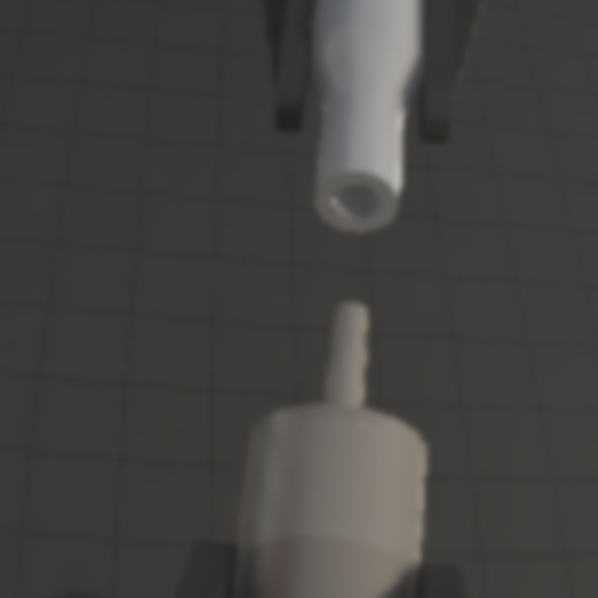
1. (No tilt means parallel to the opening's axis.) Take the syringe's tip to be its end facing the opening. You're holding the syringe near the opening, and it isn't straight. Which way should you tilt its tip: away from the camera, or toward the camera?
away

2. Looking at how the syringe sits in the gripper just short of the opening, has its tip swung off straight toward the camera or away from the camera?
Its tip has swung 6.2° toward the camera.

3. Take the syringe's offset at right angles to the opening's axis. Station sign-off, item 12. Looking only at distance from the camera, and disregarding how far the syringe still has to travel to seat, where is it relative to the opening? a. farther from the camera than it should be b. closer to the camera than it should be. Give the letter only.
b
